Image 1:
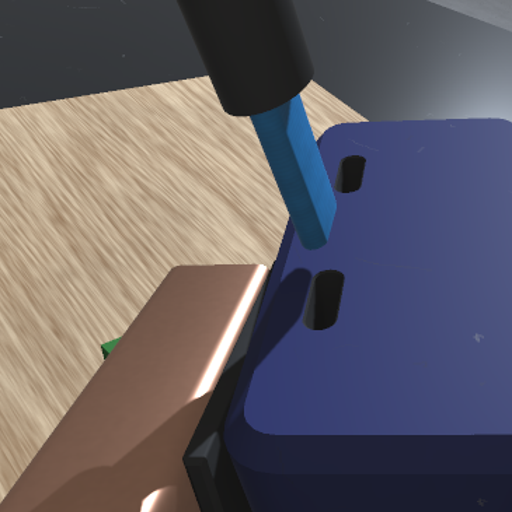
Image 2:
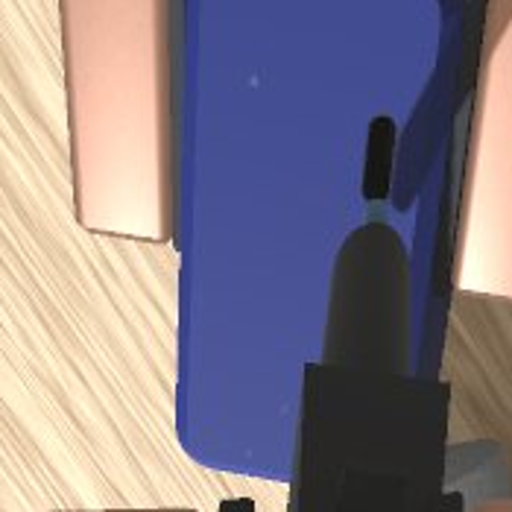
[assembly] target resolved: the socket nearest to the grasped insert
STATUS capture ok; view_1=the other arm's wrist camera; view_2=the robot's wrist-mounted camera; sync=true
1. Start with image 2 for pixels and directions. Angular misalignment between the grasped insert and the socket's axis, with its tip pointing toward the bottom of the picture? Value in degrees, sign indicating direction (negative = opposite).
0
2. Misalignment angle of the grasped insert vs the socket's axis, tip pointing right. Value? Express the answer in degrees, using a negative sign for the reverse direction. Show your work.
Tip at (373, 238)
50 mm back along its center line: (360, 449)
If it were straight, that would be at (241, 440)
The difference has a component of 117.5 px right
At about 13.83 px/mm, that's 117.5 / 13.83 = 8.5 mm
Its rear end leans asin(8.5 / 50) = 10° that way, so its tip points left
Answer: -10
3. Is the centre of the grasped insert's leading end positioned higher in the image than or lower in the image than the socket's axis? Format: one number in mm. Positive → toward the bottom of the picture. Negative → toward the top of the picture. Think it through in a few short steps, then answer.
Tip at (373, 238), socket at (379, 160)
Gap along the axis ≈ 3.1 mm
Pushed straight in, it lands at (378, 230)
Its miss has a component of 69.8 px toward the bottom of the picture
Scale that way ≈ 10.57 px/mm
Offset = 69.8 / 10.57 = 6.6 mm
Answer: 6.6
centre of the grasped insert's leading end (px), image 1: (320, 225)
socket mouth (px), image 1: (324, 298)
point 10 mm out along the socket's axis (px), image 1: (305, 192)
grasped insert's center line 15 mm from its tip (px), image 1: (256, 52)
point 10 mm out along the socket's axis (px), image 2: (359, 186)
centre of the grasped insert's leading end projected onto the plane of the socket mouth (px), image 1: (325, 254)
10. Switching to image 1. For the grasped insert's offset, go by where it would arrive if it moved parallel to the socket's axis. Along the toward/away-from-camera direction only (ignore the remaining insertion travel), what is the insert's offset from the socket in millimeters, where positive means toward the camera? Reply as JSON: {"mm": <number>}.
{"mm": -6.6}
